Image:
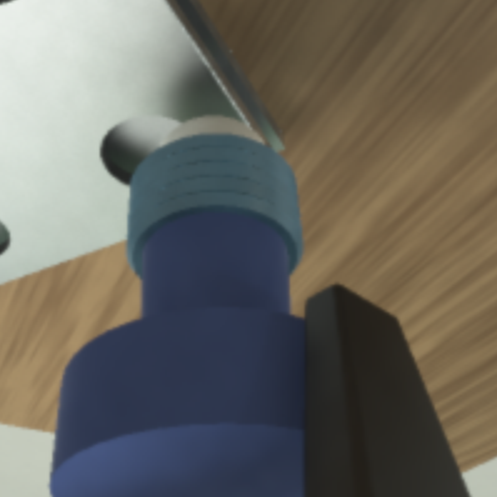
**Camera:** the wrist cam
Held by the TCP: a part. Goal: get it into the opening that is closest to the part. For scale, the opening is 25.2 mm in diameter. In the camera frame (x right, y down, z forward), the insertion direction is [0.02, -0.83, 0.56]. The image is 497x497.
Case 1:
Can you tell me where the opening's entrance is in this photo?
(153, 156)
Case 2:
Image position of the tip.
(212, 156)
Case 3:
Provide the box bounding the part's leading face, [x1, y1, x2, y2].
[159, 116, 264, 192]
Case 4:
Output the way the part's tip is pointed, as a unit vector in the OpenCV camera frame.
[0.00, -0.81, 0.58]
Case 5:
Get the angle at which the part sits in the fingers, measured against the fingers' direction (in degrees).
0
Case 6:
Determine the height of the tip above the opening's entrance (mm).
9.6
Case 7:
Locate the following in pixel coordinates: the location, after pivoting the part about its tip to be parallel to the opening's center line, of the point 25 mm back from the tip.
(211, 247)
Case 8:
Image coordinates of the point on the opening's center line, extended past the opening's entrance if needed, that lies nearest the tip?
(151, 186)
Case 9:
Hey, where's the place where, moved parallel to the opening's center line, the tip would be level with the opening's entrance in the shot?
(212, 126)
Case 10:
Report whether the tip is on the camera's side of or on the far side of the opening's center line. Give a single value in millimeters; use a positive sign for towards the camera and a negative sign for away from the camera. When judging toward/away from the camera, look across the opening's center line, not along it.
10.3
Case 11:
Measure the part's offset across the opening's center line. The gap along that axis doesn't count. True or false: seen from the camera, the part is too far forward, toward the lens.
True
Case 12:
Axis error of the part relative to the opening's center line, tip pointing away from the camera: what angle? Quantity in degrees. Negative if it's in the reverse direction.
1
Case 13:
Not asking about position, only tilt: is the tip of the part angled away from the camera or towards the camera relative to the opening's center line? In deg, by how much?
1 degree away
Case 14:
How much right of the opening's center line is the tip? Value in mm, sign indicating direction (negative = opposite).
13.4
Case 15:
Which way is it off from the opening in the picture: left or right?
Right
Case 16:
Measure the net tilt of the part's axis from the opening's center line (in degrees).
2
